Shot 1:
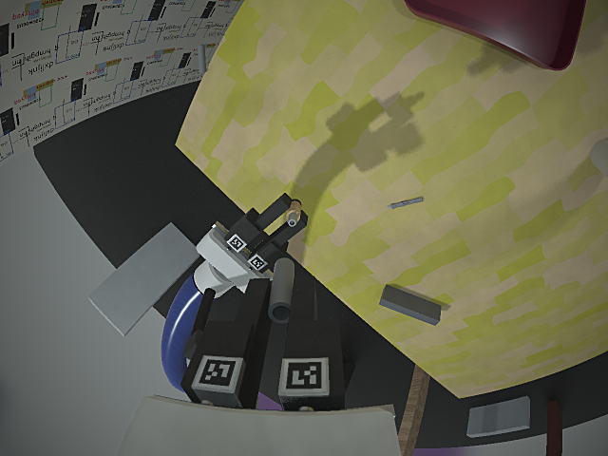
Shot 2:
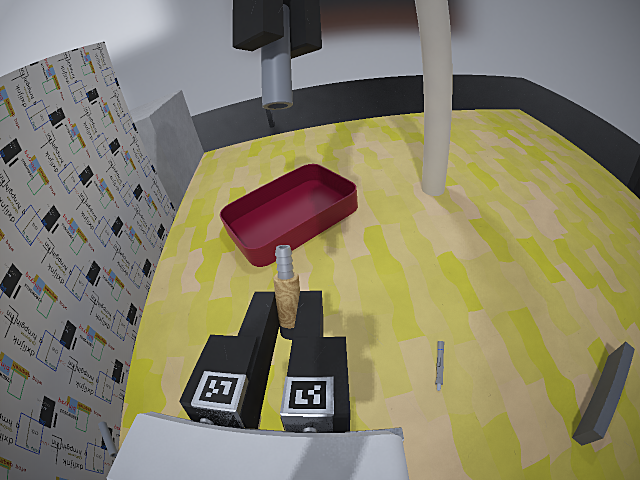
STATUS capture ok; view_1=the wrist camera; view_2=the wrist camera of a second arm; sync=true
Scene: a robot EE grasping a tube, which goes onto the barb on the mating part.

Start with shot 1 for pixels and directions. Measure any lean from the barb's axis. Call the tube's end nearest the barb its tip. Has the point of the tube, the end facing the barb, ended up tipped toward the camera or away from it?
Away from it
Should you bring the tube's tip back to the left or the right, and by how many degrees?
The right, 2°
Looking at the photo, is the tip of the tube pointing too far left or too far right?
It's pointing too far left.
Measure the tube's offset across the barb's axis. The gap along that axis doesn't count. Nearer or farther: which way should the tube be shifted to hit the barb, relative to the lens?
Nearer
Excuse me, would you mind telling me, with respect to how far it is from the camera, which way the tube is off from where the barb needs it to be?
Too far from the camera
